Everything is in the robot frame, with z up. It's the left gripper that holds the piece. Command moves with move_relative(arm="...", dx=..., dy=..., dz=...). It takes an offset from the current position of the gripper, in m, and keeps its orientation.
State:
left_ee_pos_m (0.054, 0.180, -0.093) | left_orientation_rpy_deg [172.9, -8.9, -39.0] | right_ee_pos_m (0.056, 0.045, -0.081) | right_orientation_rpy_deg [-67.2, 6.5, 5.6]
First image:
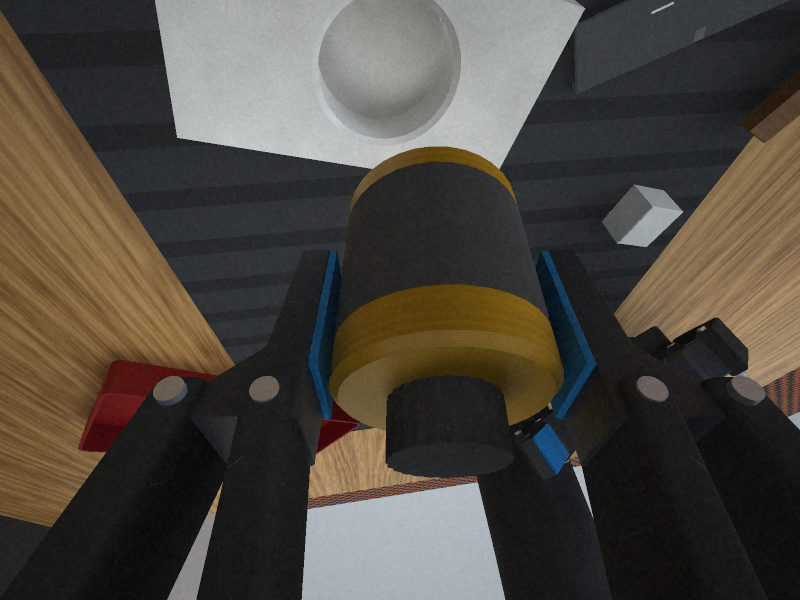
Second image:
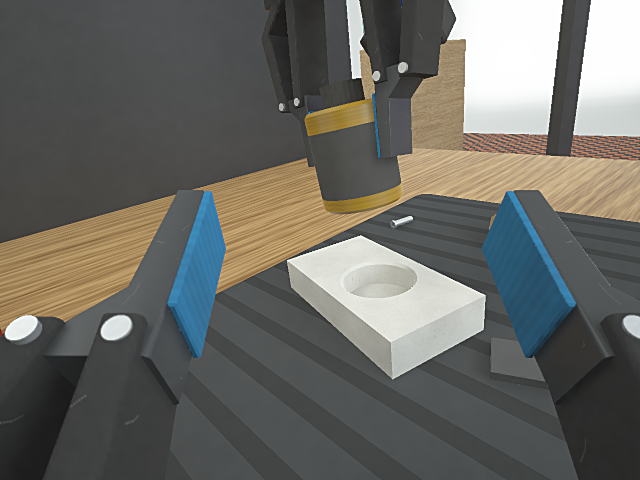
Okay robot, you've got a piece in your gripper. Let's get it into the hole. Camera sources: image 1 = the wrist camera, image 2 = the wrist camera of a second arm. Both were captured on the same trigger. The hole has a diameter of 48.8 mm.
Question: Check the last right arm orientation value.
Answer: [-67.2, 6.5, 5.6]
